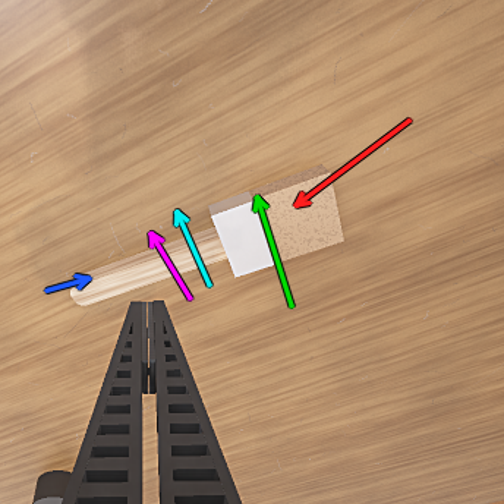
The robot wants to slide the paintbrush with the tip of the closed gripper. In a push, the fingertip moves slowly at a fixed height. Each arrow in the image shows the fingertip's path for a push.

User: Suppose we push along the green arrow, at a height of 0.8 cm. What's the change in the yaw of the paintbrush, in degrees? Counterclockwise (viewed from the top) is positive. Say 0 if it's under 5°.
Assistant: 31
